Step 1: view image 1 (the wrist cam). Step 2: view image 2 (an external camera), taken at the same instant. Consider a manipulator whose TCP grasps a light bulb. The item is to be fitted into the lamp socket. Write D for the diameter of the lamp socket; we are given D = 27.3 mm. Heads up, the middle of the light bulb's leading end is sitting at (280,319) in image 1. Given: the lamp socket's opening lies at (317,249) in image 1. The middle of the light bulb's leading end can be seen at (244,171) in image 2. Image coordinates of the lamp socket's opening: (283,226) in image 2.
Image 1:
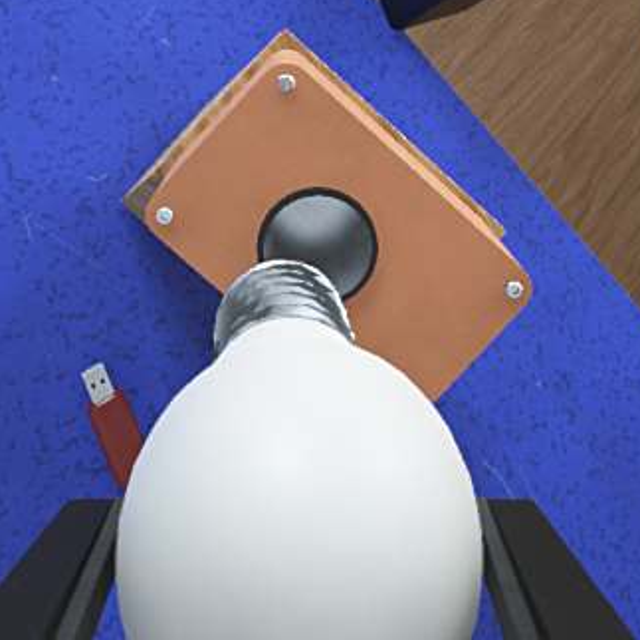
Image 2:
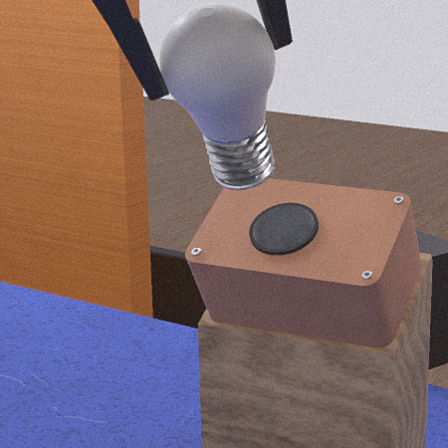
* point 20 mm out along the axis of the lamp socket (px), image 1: (321,282)
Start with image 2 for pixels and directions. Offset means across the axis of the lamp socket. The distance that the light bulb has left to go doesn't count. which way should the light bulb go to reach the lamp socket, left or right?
right
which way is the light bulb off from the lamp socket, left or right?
left
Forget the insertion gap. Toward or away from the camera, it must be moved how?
Away from the camera
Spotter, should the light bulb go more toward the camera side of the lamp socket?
No
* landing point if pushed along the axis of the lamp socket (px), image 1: (282,249)
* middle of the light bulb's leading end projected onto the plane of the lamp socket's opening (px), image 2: (264,234)
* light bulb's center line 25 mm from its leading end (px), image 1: (287,392)
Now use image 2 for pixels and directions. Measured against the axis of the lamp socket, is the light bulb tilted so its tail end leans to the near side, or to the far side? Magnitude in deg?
0°
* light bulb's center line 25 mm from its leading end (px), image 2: (232,122)
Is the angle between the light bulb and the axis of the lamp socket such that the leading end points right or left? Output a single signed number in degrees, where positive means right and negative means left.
-3
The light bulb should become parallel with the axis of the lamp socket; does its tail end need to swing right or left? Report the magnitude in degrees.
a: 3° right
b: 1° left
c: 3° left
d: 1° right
c
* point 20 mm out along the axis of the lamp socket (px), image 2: (273,193)
